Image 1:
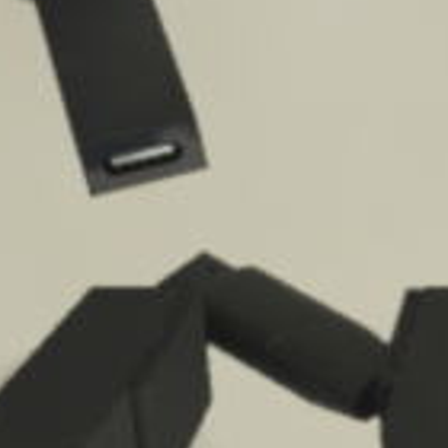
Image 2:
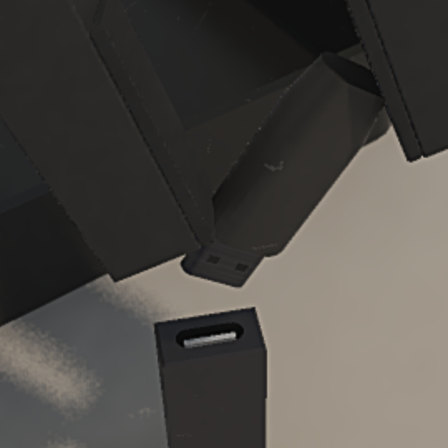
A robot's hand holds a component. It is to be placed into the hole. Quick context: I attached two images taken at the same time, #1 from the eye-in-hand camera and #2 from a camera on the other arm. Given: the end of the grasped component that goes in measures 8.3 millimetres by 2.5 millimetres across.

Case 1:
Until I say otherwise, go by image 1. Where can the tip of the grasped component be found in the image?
(179, 275)

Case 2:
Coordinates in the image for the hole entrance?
(143, 158)

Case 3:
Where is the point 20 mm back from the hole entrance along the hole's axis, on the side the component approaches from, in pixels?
(179, 270)

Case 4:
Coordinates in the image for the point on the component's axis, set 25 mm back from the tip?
(347, 370)

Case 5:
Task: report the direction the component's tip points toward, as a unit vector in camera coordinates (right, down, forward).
[-0.79, -0.41, 0.45]

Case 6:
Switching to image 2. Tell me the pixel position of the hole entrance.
(209, 334)

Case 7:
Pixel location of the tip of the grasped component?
(211, 275)

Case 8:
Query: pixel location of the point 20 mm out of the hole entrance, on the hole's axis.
(203, 224)

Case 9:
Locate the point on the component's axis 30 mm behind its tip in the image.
(356, 74)

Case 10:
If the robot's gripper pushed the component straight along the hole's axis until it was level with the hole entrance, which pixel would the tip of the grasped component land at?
(215, 359)

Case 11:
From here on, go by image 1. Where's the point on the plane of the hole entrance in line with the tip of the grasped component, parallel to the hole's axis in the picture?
(151, 187)

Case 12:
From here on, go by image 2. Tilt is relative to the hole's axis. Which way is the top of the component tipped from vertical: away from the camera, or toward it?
away

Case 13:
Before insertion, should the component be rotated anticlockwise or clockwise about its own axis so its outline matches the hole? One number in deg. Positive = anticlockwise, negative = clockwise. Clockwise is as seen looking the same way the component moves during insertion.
1.2

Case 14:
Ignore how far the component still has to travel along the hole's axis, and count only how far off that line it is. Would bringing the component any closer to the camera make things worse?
Yes

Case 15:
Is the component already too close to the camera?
Yes

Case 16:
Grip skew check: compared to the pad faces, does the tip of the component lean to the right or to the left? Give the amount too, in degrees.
left, 52.3 degrees

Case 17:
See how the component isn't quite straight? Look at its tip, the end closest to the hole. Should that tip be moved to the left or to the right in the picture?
Right
